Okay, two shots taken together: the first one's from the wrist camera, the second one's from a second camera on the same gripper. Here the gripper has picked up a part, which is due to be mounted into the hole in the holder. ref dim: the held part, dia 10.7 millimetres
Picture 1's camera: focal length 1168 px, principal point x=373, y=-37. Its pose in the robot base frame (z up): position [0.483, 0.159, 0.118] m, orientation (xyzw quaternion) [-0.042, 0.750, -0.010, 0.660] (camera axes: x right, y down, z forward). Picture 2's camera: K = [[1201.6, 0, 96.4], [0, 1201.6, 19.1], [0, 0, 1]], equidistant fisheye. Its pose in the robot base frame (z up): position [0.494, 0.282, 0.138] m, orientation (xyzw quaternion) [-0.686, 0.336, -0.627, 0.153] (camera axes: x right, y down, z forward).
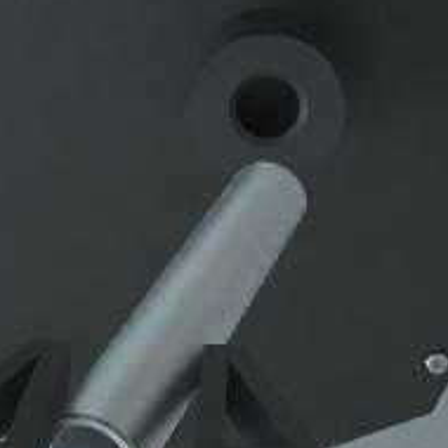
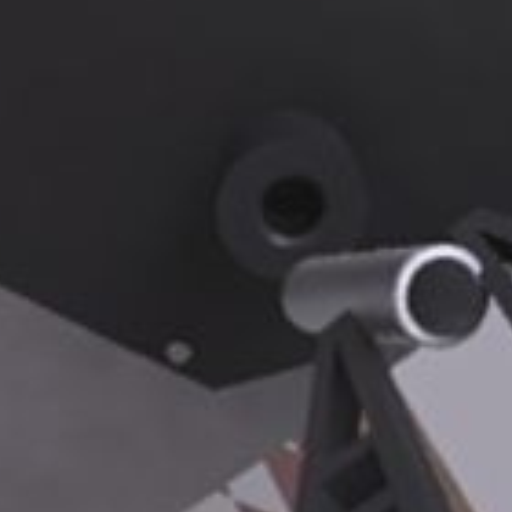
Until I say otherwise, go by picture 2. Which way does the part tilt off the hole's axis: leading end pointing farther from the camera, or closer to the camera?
farther
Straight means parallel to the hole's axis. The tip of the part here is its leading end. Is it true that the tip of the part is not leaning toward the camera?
Yes
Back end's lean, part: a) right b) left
a
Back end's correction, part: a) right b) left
b
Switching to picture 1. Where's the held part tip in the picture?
x=269, y=196
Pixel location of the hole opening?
x=268, y=109
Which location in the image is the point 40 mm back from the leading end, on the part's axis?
x=137, y=392
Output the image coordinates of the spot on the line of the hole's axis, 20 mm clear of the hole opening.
x=271, y=151
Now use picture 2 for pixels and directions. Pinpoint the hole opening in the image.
x=292, y=210
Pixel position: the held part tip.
x=319, y=295
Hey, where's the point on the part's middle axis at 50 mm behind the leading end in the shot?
x=443, y=296
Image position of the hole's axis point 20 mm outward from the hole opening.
x=302, y=251
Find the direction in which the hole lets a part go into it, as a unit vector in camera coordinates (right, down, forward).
[0.08, -0.16, 0.98]
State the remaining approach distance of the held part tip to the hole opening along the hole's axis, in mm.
38.8 mm
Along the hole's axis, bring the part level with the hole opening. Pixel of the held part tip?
x=297, y=208
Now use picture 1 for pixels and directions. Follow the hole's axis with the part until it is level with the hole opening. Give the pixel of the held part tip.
x=263, y=108
